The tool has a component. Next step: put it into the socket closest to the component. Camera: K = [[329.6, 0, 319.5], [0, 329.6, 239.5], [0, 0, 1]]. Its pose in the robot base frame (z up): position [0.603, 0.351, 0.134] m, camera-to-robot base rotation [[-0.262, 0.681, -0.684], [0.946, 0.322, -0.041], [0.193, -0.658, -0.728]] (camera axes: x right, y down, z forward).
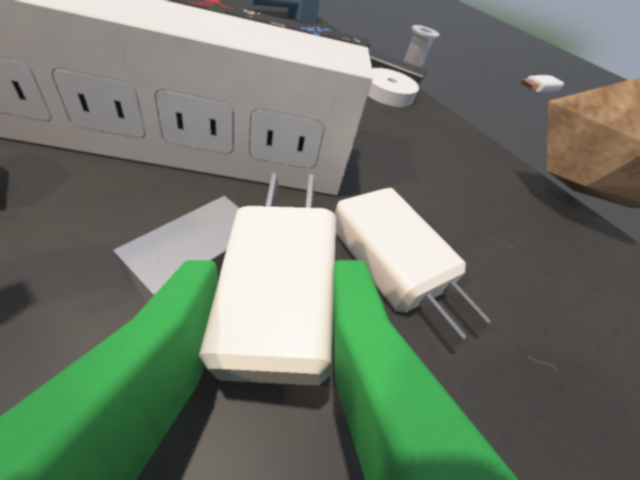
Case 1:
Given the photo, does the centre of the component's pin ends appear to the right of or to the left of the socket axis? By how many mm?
5.3 mm right
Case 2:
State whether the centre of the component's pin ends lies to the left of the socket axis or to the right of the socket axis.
right
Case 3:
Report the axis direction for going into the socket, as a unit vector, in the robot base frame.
[-0.97, -0.24, 0.00]
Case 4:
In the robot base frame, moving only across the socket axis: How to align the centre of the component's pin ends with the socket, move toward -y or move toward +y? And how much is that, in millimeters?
5.2 mm -y
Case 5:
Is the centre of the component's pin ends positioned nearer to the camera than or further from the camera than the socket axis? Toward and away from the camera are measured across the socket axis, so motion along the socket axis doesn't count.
nearer
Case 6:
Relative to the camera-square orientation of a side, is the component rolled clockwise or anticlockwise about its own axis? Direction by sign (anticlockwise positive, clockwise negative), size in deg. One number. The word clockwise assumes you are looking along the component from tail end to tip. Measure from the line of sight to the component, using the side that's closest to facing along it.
10
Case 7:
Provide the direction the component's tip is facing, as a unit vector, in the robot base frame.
[-0.96, -0.24, 0.12]
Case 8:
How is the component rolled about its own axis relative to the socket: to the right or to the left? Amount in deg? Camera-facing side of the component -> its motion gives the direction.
11° left
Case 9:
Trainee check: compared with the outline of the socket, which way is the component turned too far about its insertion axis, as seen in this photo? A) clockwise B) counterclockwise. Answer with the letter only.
B
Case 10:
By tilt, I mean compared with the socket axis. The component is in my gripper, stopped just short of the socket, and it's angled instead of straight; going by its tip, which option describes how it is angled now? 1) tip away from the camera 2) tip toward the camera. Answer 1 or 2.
2
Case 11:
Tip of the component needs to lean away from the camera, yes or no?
Yes
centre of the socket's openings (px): [285, 141]
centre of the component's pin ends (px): [293, 179]
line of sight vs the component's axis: 44°
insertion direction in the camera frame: [0.03, -0.74, 0.67]
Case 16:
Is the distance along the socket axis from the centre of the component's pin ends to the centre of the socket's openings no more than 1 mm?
no
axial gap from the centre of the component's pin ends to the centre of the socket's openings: 25.5 mm
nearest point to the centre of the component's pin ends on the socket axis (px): [278, 180]
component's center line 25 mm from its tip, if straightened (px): [286, 231]
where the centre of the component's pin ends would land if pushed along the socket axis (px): [299, 140]
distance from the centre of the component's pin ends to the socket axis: 5.5 mm
